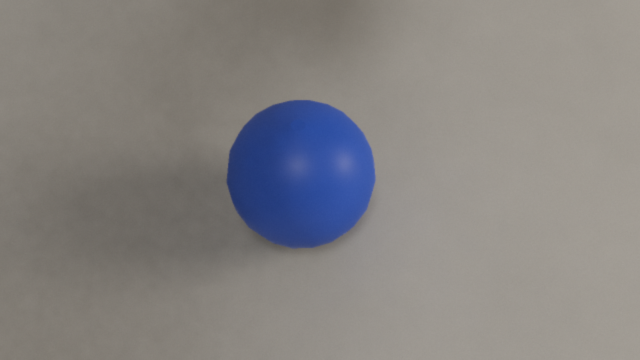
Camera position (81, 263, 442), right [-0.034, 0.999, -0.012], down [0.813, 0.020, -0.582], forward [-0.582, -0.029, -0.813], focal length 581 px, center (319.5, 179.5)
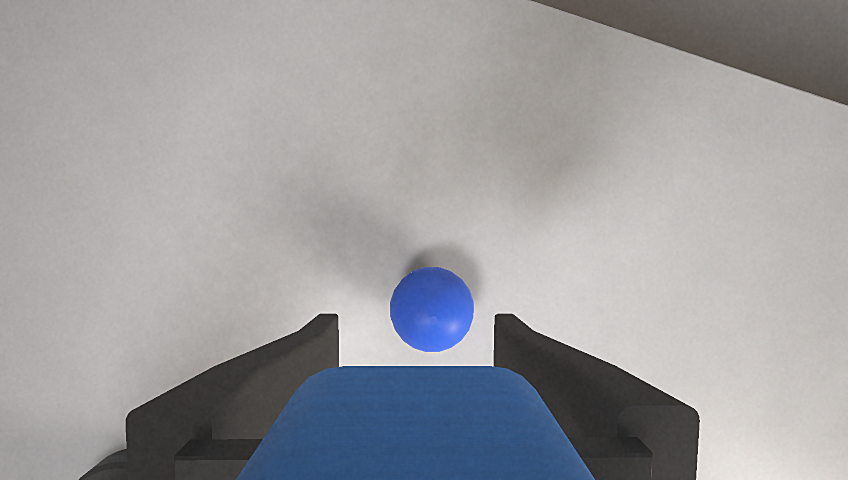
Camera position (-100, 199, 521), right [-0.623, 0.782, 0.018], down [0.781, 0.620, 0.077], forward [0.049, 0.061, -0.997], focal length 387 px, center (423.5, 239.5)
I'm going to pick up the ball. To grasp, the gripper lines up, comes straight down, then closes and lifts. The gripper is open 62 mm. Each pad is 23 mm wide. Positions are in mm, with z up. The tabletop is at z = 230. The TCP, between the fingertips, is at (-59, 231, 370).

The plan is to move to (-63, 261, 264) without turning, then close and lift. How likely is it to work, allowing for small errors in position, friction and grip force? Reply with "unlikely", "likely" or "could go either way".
unlikely
